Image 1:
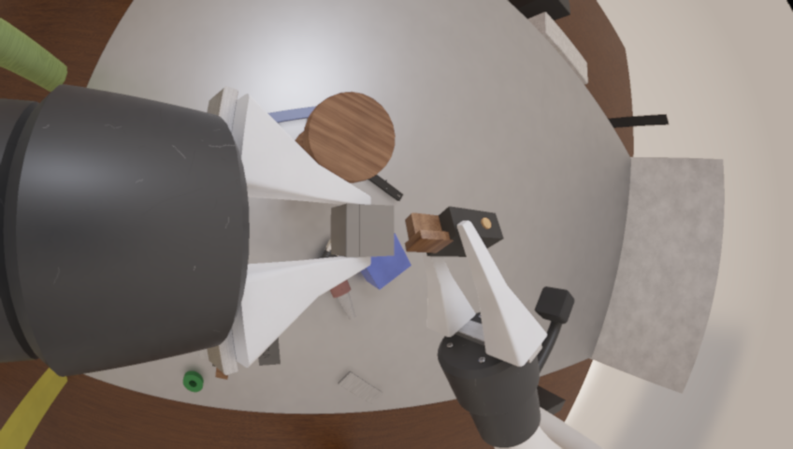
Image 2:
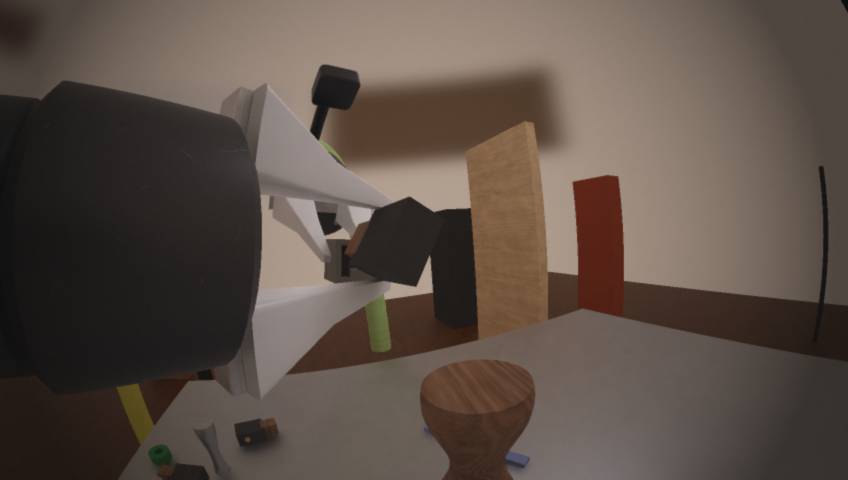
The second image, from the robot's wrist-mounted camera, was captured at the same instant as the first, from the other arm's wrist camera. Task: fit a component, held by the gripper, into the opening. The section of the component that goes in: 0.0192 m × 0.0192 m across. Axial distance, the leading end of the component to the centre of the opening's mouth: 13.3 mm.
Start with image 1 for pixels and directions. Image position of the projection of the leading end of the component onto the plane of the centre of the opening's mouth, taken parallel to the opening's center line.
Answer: [390, 230]
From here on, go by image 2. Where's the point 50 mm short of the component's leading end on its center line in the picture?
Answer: [402, 242]
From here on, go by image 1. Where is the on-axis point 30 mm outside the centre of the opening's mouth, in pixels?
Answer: [424, 230]
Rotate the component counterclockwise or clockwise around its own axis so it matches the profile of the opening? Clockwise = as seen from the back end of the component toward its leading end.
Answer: counterclockwise
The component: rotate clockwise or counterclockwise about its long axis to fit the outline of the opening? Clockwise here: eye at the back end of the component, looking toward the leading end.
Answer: counterclockwise
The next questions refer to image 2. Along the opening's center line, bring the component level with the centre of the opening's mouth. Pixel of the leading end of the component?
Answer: [356, 245]
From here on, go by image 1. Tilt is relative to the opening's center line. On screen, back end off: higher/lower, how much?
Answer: Lower, 4°
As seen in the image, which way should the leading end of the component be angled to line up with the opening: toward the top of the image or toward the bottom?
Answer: bottom
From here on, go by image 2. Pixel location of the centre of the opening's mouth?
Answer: [356, 261]
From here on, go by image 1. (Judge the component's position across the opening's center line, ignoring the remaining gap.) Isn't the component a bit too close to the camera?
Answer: Yes
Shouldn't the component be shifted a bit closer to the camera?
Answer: No
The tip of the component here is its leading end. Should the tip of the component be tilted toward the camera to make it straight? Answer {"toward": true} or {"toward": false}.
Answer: {"toward": true}
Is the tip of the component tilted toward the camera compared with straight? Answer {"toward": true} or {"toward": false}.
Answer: {"toward": false}
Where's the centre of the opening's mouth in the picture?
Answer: [382, 230]
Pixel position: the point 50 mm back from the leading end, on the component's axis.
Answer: [473, 235]
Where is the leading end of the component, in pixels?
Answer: [410, 230]
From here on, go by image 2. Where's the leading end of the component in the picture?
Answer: [364, 246]
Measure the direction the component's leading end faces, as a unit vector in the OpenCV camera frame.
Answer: [-0.48, 0.03, 0.87]
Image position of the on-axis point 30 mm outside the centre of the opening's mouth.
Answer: [376, 264]
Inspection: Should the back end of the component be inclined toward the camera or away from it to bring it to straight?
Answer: The back end should be inclined 4° away from the camera.
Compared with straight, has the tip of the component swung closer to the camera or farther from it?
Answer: farther
